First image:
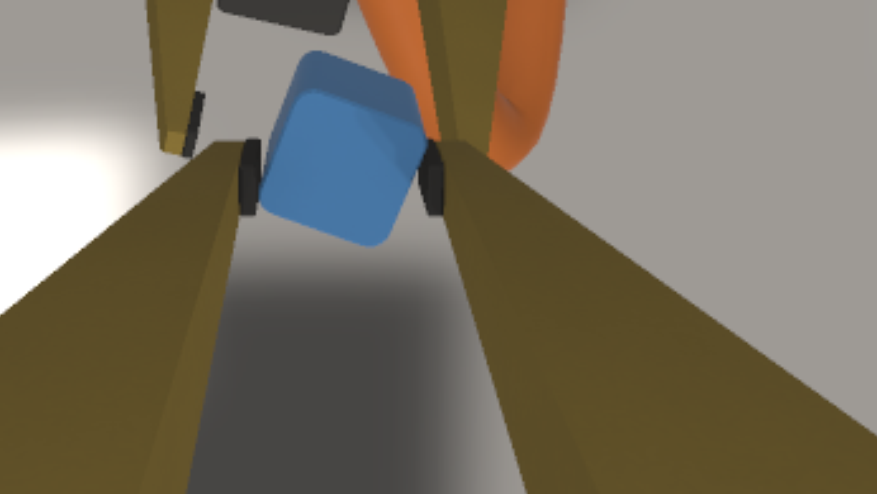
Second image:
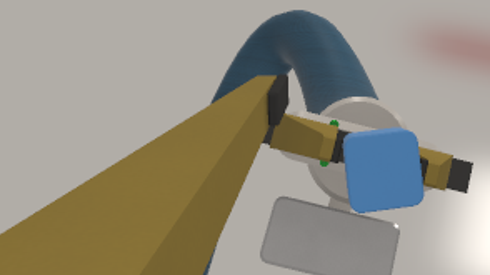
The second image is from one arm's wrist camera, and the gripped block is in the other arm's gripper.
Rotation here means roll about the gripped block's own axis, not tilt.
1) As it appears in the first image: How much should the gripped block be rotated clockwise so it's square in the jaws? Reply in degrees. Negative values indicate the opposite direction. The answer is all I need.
-21

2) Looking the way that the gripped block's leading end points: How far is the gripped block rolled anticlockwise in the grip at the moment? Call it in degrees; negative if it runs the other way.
-21

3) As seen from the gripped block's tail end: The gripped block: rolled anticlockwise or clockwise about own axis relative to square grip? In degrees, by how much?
Clockwise, 21°
